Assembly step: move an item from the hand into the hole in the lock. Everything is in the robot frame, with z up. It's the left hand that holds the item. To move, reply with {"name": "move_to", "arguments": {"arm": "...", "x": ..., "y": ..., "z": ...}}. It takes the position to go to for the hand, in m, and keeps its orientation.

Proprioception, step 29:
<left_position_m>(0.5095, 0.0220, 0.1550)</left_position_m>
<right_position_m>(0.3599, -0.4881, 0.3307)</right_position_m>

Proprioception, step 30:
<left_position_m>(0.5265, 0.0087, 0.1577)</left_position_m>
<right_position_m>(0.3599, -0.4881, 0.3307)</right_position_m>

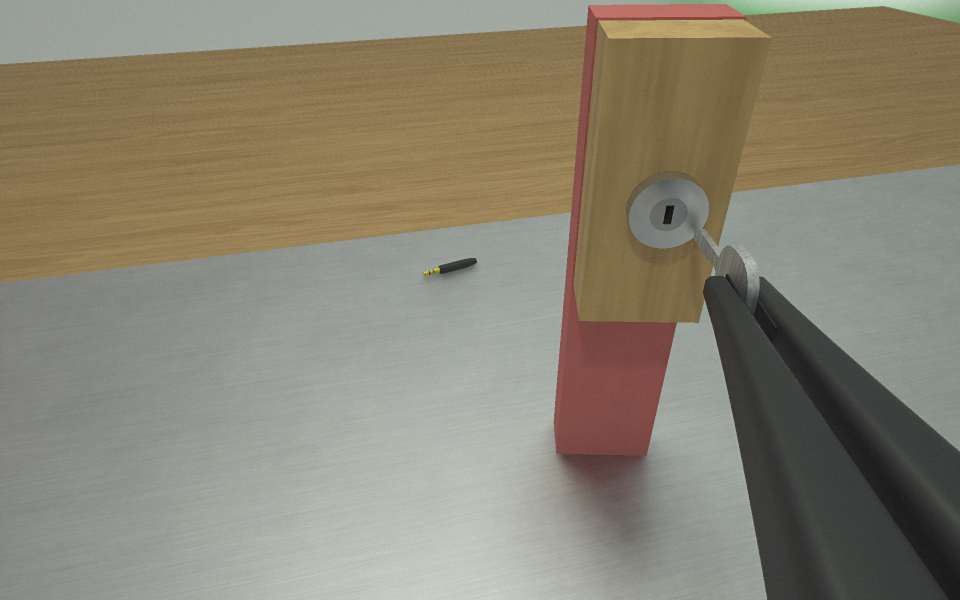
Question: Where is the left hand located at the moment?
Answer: (0.5265, 0.0087, 0.1577)
